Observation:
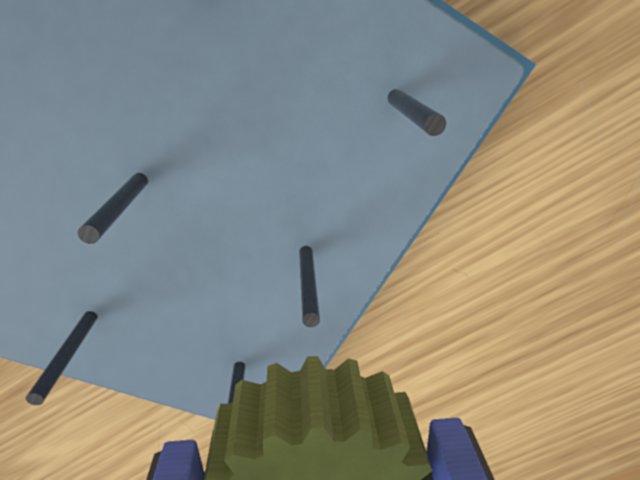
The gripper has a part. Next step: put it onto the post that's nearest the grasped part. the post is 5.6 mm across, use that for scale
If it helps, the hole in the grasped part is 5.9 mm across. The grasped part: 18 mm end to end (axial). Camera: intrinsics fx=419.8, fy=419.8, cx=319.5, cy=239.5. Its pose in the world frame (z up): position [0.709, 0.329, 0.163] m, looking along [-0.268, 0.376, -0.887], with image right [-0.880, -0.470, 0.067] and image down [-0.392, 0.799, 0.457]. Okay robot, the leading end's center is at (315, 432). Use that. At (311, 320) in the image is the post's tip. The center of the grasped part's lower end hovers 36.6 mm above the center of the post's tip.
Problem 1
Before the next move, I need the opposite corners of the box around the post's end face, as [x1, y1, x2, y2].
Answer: [302, 313, 320, 327]
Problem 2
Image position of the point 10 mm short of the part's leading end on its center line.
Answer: (317, 472)
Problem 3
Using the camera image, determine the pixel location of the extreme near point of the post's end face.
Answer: (310, 313)
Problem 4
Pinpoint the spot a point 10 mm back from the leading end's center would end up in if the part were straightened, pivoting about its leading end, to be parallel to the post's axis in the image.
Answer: (317, 472)
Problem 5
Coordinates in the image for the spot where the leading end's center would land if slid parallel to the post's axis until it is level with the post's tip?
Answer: (308, 332)
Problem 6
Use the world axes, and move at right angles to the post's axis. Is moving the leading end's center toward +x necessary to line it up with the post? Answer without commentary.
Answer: Yes
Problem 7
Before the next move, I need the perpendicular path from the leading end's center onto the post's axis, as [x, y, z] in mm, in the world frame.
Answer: [1.4, -4.5, 0.0]
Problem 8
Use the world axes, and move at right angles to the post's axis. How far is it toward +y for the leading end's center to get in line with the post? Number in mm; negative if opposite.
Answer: -4
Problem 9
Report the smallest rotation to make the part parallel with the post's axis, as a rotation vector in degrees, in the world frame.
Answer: [0, 0, 0]
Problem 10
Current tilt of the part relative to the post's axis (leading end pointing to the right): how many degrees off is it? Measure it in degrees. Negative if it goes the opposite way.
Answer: 0
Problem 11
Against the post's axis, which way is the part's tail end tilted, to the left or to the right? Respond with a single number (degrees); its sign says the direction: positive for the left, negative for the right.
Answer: 0
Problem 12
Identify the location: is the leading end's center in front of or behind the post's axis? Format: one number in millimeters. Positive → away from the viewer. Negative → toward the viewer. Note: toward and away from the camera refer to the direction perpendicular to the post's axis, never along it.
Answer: +5
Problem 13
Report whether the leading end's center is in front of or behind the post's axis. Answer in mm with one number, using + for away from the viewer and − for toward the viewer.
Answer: +5
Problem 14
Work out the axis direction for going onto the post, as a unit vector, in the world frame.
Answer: [0.00, 0.00, -1.00]
